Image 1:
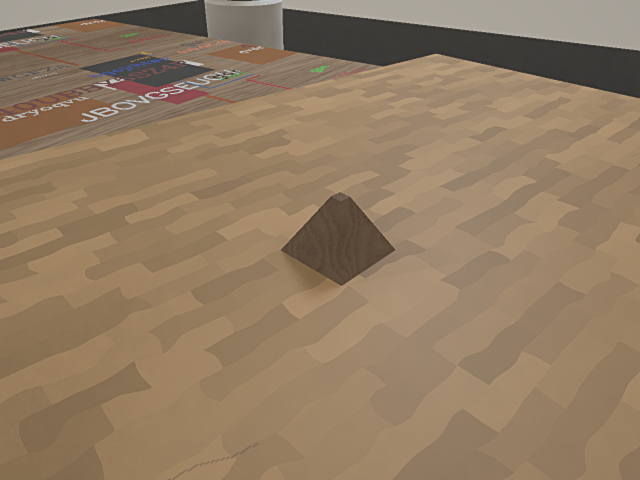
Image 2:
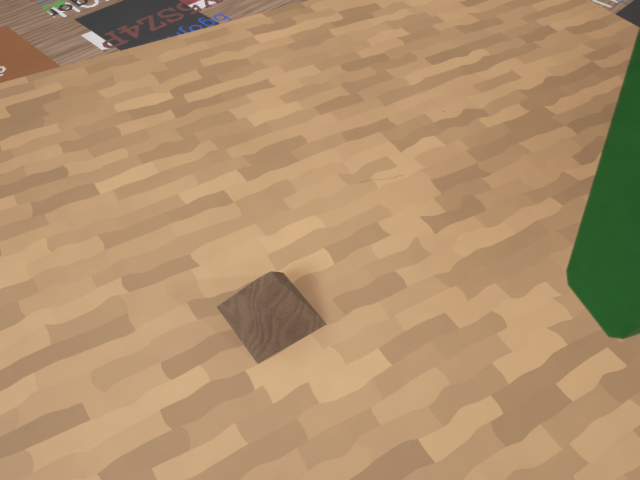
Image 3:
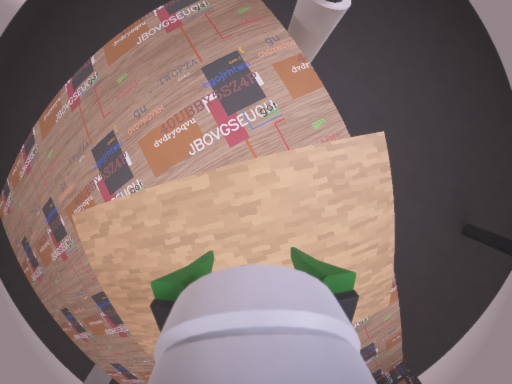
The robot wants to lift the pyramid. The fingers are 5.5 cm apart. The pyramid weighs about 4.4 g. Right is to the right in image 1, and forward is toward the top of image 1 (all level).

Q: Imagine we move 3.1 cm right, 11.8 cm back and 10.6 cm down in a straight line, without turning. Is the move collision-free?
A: Yes
